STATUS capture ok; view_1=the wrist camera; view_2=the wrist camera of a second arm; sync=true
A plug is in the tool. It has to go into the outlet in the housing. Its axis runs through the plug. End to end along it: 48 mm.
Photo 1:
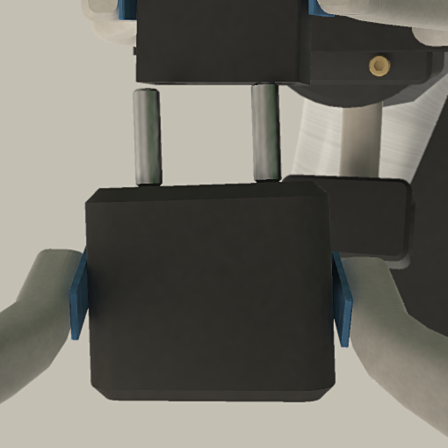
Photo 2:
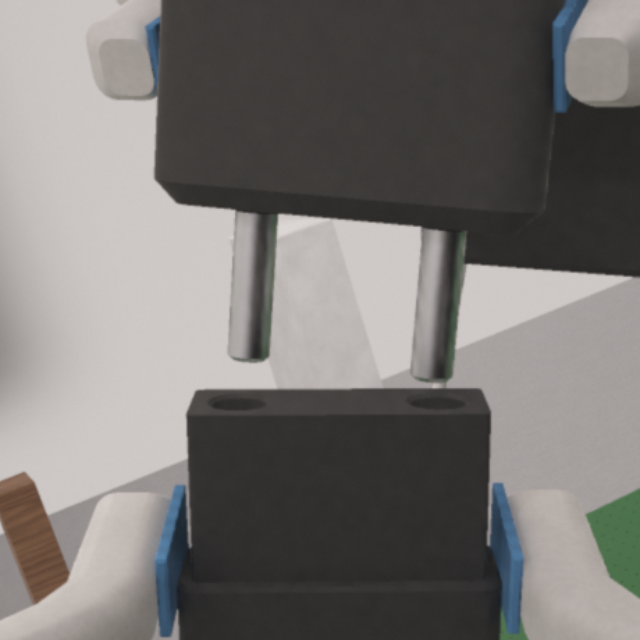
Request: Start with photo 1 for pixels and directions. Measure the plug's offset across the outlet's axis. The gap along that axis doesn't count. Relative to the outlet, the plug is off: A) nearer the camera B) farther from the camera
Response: A
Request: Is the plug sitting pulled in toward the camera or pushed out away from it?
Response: Pulled in toward the camera, 8.1 mm.
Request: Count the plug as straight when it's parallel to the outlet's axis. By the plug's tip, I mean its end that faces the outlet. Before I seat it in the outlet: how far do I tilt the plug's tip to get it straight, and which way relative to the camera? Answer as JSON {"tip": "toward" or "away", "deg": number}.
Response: {"tip": "toward", "deg": 4.4}
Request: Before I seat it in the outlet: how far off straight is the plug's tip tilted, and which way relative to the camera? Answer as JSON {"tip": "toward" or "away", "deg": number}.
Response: {"tip": "away", "deg": 4.4}
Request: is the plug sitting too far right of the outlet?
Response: no
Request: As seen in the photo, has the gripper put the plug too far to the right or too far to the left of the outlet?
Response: It has put it too far to the left.
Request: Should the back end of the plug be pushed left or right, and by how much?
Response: Left, 3.2°
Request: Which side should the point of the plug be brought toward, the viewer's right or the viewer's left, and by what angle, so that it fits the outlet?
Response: The viewer's right, 3.2°
